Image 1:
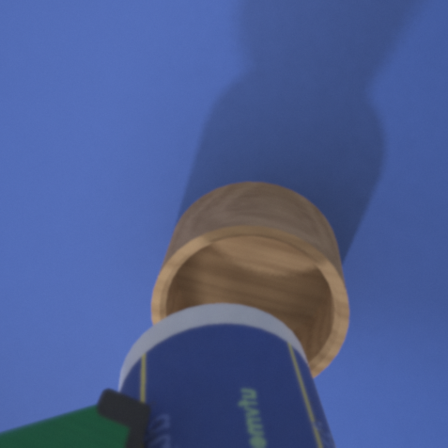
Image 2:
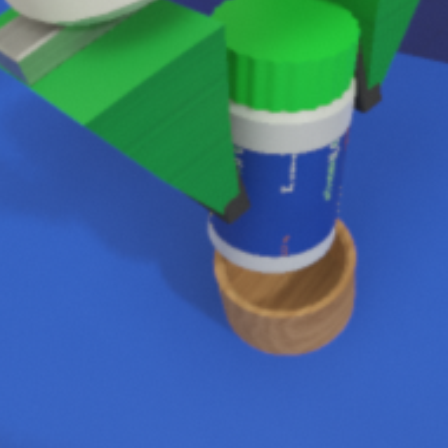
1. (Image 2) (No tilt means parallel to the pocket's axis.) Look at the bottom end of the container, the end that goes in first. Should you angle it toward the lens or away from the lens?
away
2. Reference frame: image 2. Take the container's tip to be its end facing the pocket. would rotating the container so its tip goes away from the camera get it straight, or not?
yes
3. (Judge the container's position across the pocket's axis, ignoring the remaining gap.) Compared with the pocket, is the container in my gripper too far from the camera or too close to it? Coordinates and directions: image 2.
It's too close to the camera.
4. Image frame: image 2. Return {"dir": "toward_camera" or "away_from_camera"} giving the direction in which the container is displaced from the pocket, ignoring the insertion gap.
{"dir": "toward_camera"}
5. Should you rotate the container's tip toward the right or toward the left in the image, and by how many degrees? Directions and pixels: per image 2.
Toward the right, 7°
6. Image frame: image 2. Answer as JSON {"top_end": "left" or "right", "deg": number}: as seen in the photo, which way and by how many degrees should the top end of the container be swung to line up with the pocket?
{"top_end": "left", "deg": 7}
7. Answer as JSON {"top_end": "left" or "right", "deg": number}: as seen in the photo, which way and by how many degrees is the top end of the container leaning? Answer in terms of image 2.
{"top_end": "right", "deg": 7}
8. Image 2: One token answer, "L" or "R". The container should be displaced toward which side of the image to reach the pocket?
R
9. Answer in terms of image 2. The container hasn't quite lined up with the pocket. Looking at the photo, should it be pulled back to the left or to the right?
It should be pulled back to the right.
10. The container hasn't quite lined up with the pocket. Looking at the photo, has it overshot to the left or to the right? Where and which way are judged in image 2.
It has overshot to the left.
